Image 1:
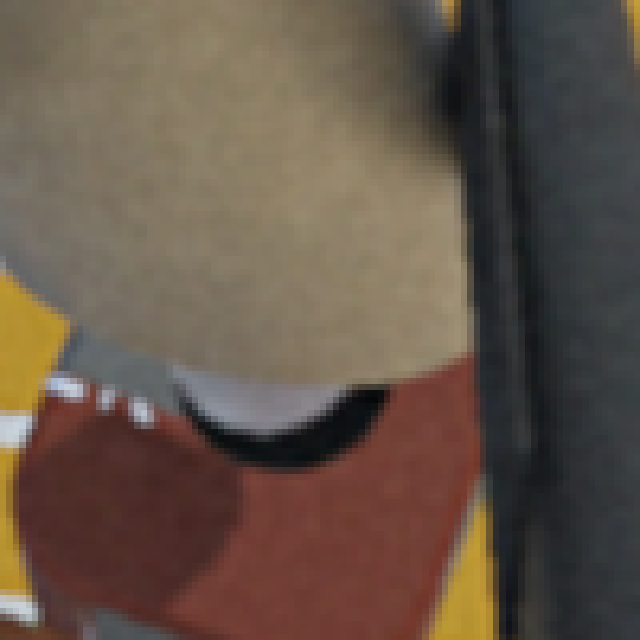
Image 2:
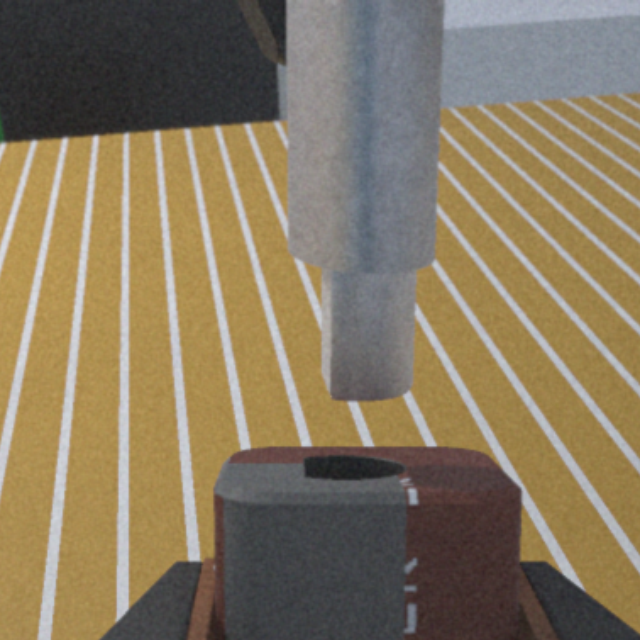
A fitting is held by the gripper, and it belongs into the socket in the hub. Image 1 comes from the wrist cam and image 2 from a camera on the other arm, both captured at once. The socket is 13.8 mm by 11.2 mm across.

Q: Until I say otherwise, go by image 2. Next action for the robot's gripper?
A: Swing the fitting's back end 8.5° farther from the camera, pivoting on its tip. Twist it 4.3° clockwise, as seen from its back end. Shift the fitting 1 mm left and 1 mm farther from the camera. Then guide it straight in.
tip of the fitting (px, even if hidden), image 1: x=266, y=338
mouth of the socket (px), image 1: x=283, y=364
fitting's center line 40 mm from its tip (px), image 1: x=163, y=69
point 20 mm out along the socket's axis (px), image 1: x=287, y=266
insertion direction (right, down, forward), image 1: [0.00, 0.38, 0.93]
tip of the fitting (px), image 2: x=357, y=387
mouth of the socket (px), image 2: x=343, y=466
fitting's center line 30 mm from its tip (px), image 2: x=361, y=99
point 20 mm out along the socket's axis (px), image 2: x=344, y=285
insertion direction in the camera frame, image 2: [0.00, 0.99, 0.15]
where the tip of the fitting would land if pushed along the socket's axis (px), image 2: x=356, y=468
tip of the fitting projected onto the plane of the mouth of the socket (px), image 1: x=265, y=379
